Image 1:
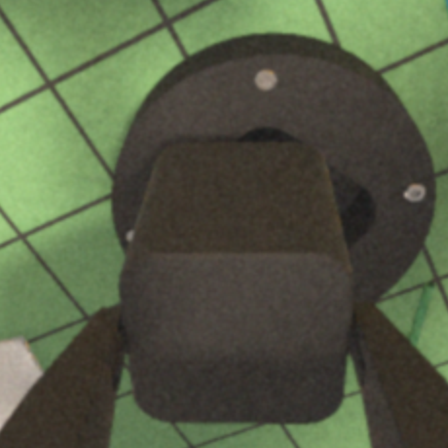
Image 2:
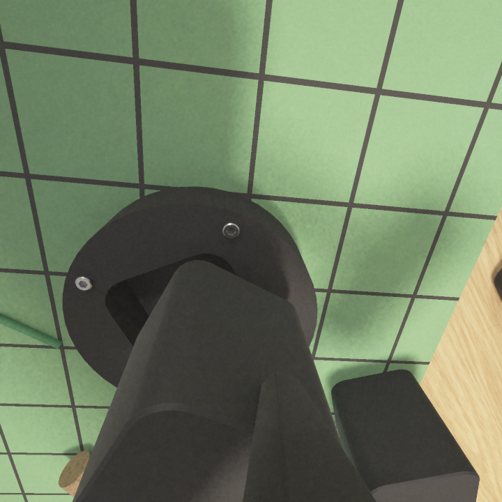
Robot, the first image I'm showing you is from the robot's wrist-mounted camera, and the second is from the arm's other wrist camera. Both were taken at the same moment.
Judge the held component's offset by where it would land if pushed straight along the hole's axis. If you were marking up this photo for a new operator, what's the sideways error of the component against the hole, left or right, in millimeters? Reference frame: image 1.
Left, 11.2 mm
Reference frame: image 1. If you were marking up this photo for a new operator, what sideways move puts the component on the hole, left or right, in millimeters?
Right, 11.2 mm
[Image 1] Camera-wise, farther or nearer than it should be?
Nearer
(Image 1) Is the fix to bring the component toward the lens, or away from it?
Away from the lens, 10.5 mm.
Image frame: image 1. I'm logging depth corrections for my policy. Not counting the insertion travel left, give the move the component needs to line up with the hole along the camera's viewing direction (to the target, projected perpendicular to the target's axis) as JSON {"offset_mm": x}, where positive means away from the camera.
{"offset_mm": 10.5}
